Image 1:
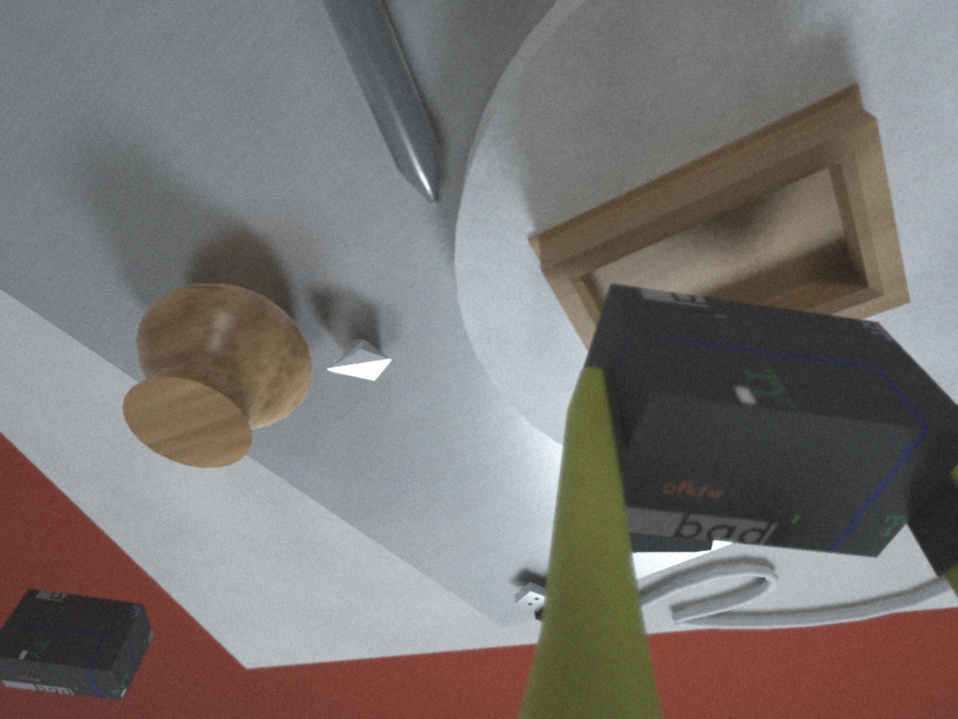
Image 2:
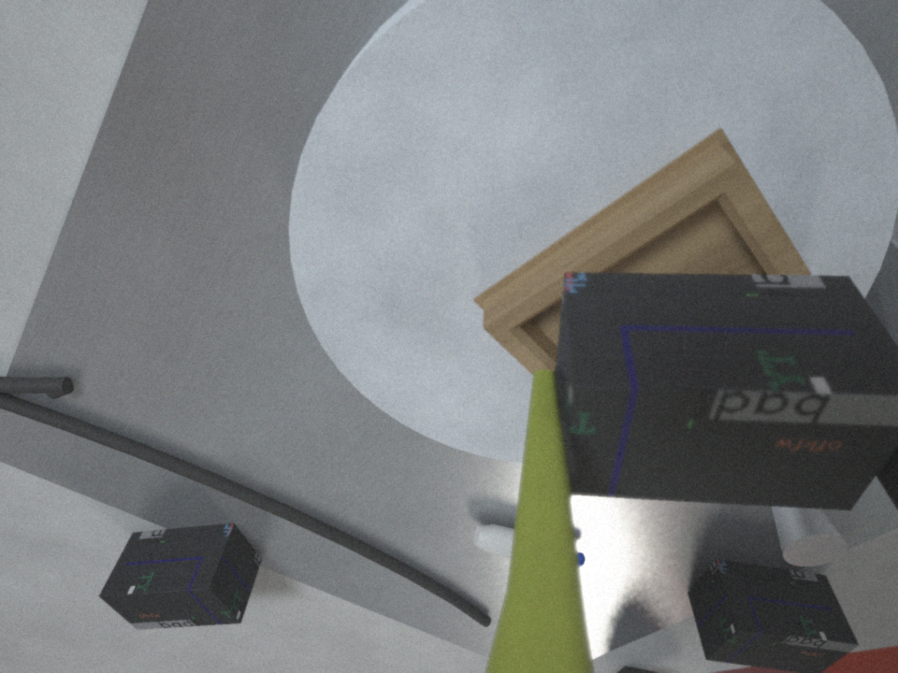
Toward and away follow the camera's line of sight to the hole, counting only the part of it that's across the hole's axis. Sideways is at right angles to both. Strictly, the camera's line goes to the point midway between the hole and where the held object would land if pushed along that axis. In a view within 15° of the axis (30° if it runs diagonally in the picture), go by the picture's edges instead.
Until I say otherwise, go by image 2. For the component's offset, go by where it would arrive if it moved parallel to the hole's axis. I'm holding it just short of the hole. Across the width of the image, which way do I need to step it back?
To the left.
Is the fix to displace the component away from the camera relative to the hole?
Yes
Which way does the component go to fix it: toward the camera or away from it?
Away from the camera, 6.5 mm.
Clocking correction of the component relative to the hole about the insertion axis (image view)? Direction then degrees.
CCW 39 deg
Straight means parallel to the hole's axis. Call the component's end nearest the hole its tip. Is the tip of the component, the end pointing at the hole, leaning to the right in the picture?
Yes
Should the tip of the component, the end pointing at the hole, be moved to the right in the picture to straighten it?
No
